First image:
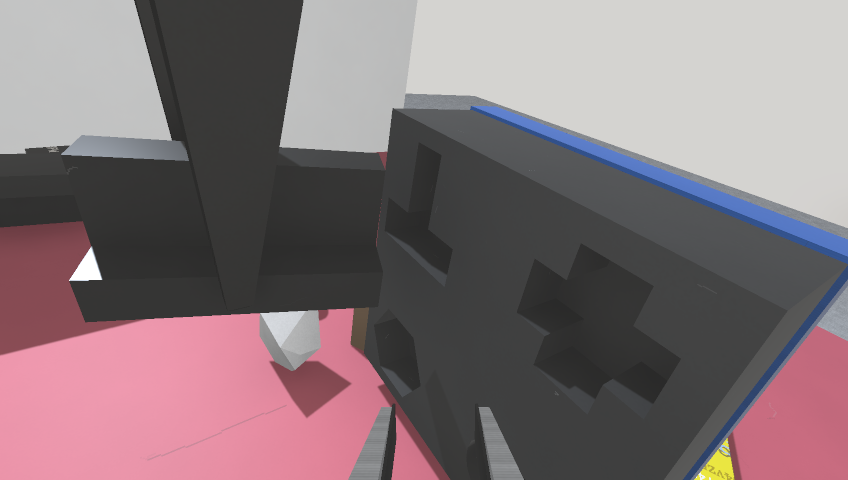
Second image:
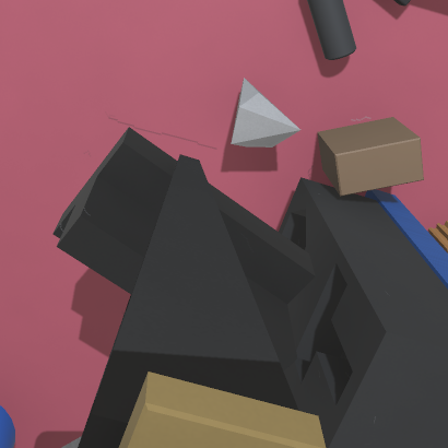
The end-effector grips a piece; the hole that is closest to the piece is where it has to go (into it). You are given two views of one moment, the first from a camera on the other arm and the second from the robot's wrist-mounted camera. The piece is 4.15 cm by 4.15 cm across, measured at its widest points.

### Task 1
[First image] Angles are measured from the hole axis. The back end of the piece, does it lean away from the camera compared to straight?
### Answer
Yes
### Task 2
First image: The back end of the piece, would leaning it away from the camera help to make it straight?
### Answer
No
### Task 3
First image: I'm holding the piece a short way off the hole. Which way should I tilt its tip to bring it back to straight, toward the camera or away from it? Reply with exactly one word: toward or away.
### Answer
away
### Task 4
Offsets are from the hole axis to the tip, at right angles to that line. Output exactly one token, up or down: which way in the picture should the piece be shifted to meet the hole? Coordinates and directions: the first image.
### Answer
up
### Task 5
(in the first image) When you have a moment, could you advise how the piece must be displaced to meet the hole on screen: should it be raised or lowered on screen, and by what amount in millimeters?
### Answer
Raised, 2.1 mm
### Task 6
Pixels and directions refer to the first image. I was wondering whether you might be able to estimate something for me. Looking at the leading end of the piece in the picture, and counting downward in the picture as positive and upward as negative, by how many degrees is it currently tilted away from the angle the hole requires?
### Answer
+9°
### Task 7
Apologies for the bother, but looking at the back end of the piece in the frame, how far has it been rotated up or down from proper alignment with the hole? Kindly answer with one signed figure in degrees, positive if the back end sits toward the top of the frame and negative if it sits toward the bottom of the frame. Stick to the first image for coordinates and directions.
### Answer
+9°
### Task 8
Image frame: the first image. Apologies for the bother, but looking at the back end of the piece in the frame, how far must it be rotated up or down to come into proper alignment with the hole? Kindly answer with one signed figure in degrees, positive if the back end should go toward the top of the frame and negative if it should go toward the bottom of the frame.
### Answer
-9°
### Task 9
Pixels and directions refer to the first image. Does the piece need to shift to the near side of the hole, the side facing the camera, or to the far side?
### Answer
near
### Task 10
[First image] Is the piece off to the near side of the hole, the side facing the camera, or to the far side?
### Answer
far
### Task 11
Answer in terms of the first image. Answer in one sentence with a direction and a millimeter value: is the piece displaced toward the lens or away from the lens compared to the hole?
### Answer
It is displaced 1.5 mm away from the lens.
